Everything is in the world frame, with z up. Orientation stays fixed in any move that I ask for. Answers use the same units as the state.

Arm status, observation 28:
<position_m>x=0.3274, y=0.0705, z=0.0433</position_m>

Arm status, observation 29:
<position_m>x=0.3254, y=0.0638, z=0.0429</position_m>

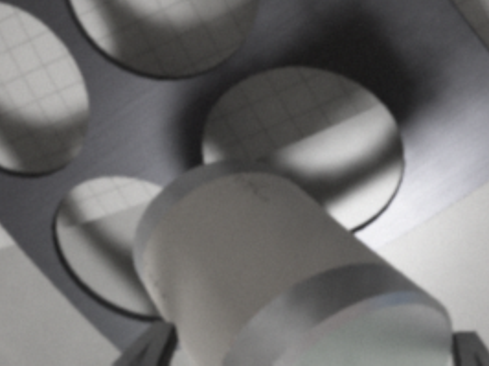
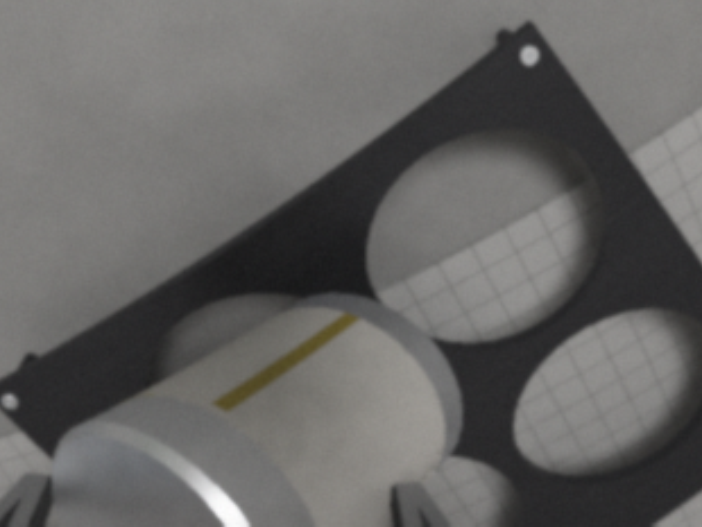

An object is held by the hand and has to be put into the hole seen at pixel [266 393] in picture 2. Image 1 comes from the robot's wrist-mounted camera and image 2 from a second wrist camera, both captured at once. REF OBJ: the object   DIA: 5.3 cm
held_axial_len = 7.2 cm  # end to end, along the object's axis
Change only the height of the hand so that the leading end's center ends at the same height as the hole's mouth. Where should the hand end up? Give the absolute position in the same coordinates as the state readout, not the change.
x=0.3254, y=0.0638, z=0.0218

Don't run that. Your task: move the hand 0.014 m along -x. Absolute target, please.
x=0.3114, y=0.0638, z=0.0429

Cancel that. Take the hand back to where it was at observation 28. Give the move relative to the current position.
x=0.0020, y=0.0067, z=0.0004
